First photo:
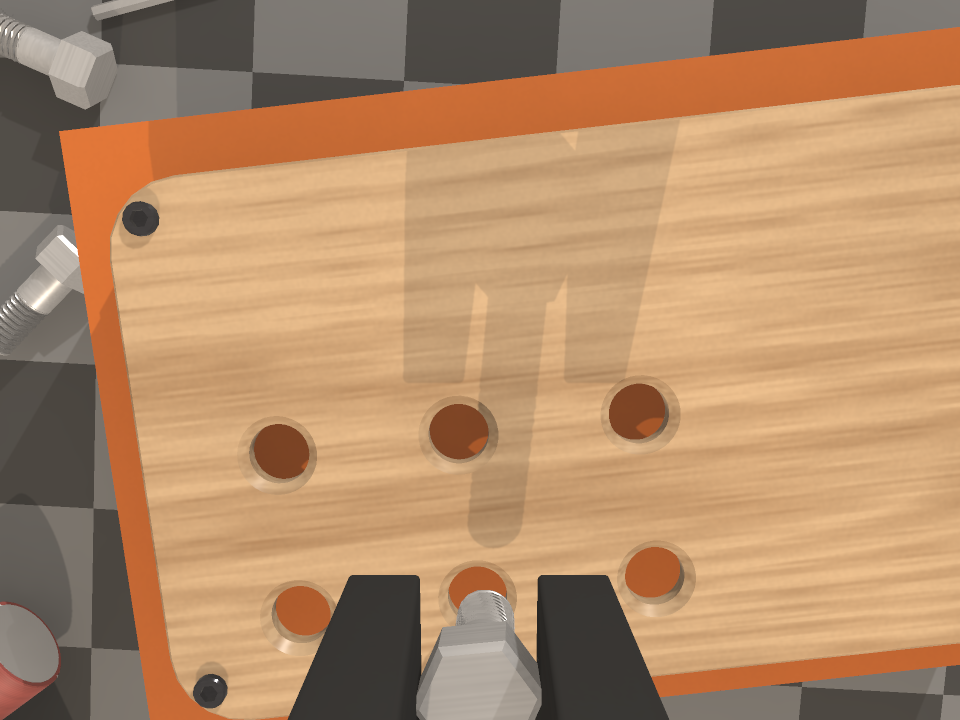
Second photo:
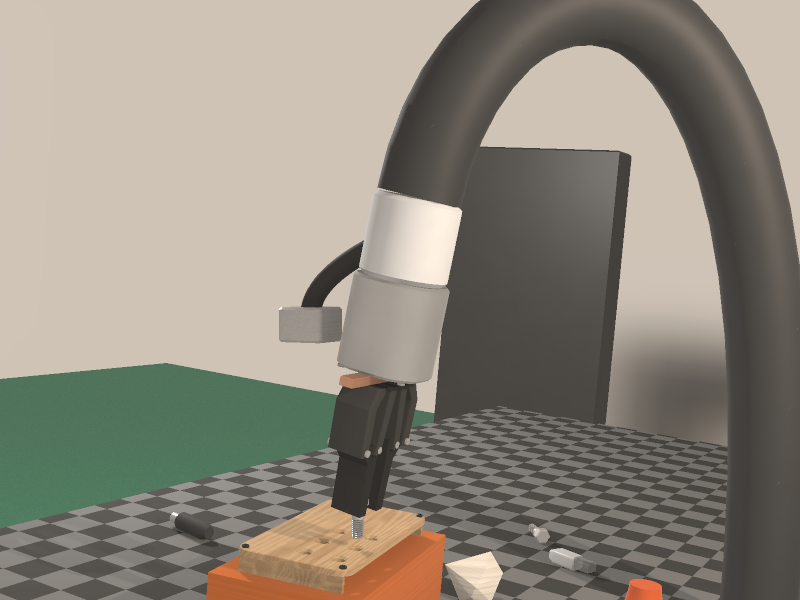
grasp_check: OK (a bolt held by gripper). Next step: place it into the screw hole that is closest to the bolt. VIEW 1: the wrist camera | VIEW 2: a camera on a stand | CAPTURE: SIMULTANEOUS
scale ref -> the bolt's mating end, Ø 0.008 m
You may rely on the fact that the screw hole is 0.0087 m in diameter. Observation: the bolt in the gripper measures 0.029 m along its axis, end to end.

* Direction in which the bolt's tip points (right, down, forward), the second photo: [-0.02, 1.00, 0.07]
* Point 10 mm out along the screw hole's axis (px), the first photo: (477, 625)
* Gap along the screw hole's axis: 7 mm
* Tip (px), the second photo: (357, 537)
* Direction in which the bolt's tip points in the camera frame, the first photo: [0.03, -0.04, 1.00]
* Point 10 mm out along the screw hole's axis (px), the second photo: (357, 532)
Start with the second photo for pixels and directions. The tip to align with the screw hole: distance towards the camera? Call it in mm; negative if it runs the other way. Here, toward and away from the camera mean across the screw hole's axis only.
+1
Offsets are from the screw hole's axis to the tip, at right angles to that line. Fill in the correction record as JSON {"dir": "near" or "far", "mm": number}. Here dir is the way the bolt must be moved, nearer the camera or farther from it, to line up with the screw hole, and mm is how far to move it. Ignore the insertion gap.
{"dir": "near", "mm": 1}
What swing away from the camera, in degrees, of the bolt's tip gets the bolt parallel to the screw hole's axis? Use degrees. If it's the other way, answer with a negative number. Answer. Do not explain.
0
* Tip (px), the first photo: (485, 616)
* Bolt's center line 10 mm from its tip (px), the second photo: (357, 522)
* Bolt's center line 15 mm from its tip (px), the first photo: (482, 657)
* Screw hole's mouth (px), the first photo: (477, 598)
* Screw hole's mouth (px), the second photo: (355, 547)
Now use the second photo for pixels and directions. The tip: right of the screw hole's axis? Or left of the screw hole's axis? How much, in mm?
1 mm right
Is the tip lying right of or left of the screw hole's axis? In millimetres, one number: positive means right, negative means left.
+1
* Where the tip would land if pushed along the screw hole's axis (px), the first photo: (485, 598)
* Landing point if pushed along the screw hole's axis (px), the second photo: (356, 547)
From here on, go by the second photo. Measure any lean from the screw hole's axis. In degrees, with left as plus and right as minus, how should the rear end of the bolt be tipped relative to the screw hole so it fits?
-4°
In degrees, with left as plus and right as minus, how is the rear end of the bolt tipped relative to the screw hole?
+4°
